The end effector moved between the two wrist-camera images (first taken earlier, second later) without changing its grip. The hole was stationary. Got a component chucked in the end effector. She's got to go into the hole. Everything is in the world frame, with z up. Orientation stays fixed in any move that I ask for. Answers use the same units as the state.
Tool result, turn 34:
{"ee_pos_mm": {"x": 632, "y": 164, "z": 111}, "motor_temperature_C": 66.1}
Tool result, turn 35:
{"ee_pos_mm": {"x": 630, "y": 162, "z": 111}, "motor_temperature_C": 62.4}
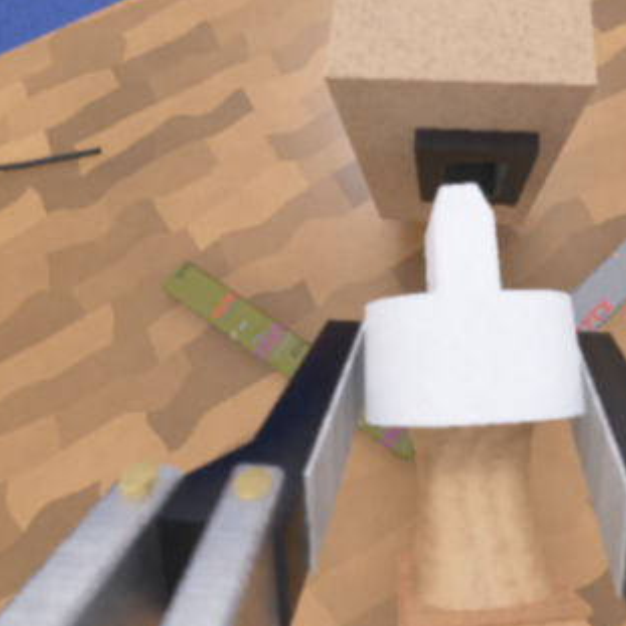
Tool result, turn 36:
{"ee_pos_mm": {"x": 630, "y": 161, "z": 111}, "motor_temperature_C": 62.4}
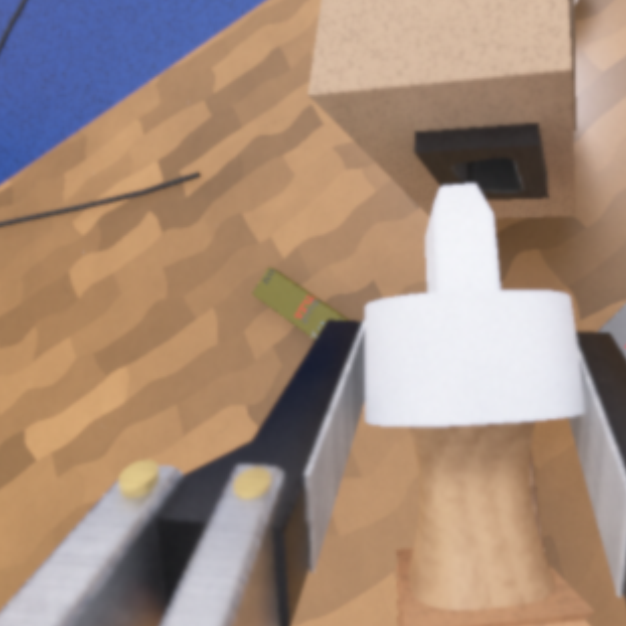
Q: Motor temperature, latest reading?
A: 62.4 C

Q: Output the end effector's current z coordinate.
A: 111
